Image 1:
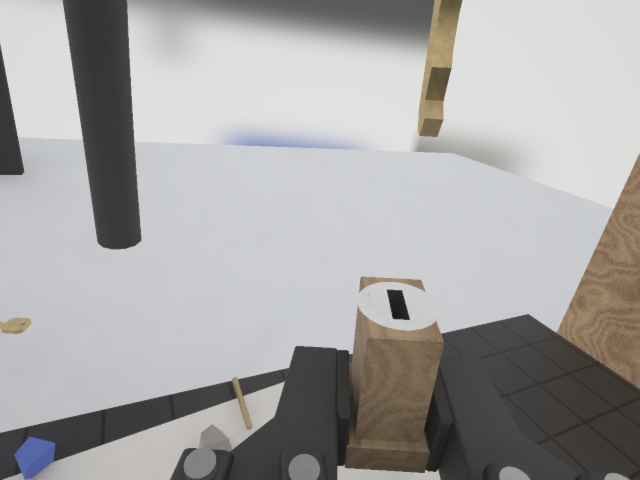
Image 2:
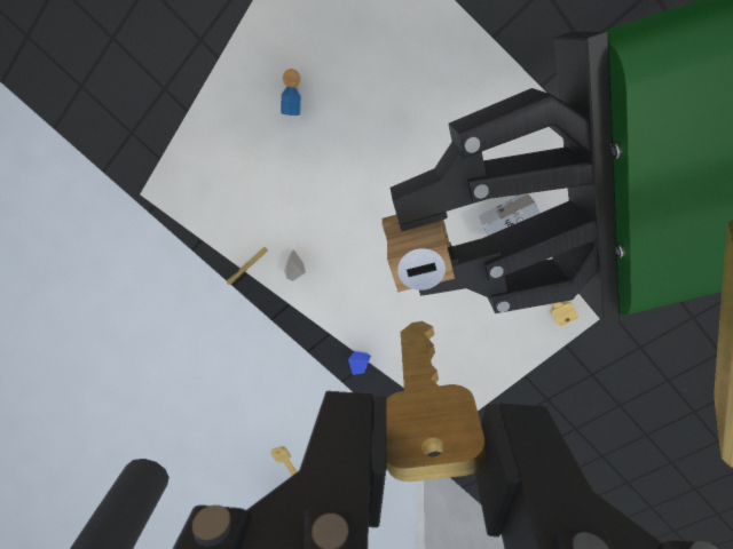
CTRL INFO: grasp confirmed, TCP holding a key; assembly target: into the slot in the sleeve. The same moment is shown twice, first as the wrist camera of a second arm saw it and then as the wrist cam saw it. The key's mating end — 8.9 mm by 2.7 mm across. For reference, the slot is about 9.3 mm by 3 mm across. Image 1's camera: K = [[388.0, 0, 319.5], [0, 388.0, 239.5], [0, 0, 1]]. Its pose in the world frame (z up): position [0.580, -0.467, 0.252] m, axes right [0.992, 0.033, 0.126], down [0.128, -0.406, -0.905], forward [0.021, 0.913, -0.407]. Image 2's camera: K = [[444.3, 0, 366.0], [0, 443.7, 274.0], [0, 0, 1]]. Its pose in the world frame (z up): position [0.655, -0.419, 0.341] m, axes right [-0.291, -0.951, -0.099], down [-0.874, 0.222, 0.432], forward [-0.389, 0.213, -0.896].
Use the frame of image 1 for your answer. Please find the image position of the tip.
[427, 134]
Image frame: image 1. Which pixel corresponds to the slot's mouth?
[397, 304]
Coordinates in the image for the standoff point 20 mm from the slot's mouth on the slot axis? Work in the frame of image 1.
[413, 201]
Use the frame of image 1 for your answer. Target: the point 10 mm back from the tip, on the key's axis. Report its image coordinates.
[438, 64]
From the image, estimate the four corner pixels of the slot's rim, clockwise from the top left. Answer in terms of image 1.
[386, 289], [402, 290], [410, 320], [392, 319]
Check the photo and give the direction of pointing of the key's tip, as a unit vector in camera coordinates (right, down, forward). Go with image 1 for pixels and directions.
[-0.04, 0.89, 0.45]
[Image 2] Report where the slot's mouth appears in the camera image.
[421, 269]
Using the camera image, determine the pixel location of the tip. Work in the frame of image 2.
[417, 325]
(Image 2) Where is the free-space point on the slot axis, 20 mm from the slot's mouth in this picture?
[426, 305]
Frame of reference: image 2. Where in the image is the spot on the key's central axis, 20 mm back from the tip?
[424, 381]
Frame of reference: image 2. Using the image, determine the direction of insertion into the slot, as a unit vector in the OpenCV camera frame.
[0.04, -0.50, 0.87]
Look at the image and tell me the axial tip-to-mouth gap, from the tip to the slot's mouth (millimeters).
30.0 mm
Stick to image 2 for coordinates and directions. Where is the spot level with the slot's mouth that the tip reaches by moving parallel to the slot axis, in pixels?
[411, 269]
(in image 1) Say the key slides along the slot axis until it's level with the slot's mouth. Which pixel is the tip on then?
[401, 295]
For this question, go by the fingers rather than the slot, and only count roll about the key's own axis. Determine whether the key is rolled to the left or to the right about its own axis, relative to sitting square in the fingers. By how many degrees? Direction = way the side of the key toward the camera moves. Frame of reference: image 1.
Right, 16 degrees
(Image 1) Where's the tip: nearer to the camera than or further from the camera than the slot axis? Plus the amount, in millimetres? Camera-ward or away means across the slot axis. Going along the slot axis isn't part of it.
Further, 3.0 mm
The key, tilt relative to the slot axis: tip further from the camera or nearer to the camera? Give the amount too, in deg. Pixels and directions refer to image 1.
Further, 1 degree
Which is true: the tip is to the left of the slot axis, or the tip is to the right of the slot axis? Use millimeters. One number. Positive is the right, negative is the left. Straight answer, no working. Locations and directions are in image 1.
0.5
